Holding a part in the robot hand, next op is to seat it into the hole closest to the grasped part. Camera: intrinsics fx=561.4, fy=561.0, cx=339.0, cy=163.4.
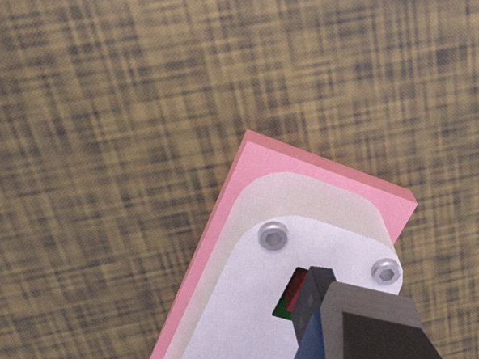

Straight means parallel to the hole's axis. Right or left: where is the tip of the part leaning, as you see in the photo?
left
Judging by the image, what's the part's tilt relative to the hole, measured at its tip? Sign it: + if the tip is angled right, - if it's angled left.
-6°
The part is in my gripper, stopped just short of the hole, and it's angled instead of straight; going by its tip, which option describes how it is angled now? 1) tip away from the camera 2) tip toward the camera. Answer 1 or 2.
2
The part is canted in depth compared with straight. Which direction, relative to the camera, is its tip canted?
Toward the camera
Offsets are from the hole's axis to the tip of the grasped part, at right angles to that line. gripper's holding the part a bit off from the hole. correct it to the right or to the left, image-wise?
to the left
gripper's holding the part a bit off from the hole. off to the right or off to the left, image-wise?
to the right
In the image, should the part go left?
Yes
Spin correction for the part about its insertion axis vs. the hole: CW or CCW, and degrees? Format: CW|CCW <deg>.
CW 6
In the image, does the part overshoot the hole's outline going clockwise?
No.
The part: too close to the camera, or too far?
Too close
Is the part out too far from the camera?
No
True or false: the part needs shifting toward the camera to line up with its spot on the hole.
False
